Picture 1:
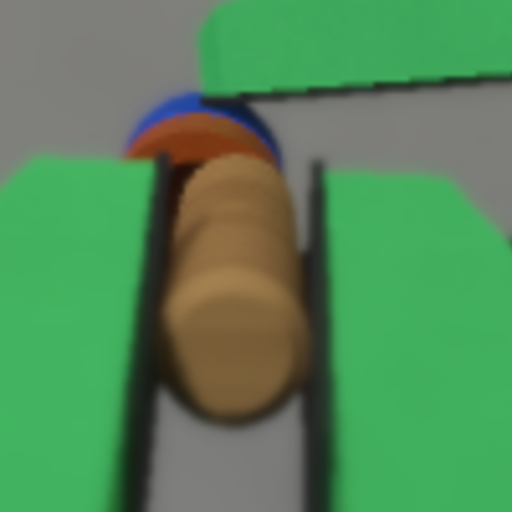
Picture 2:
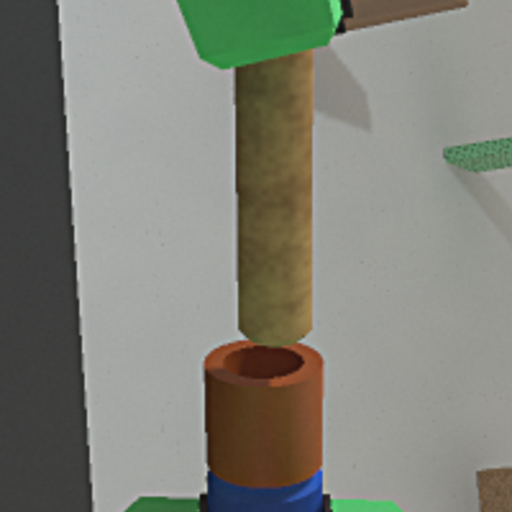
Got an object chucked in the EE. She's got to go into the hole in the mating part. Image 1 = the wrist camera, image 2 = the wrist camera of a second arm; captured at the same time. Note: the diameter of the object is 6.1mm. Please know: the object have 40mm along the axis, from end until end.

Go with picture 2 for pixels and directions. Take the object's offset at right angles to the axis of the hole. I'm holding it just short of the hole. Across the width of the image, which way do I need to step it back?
To the left.
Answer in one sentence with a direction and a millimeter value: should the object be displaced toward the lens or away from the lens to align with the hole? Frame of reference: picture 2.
It should be displaced 2.4 mm away from the lens.
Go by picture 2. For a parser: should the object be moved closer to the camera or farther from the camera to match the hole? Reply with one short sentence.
It should be moved farther from the camera.
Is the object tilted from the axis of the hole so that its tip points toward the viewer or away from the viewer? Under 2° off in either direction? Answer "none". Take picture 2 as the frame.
none
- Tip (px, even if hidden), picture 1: (238, 211)
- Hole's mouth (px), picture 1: (195, 225)
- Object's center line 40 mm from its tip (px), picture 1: (232, 350)
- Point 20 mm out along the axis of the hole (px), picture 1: (186, 285)
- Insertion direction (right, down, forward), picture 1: [0.04, 0.07, 1.00]
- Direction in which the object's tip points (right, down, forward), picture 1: [0.04, 0.07, 1.00]
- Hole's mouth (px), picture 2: (263, 361)
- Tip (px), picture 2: (275, 335)
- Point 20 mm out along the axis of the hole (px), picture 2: (261, 133)
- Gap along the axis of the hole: 3.4 mm
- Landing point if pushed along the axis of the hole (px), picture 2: (275, 373)
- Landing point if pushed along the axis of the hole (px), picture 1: (238, 202)
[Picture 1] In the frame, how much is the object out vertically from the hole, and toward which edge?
1.2 mm, toward the top edge
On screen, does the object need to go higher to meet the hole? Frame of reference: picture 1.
No
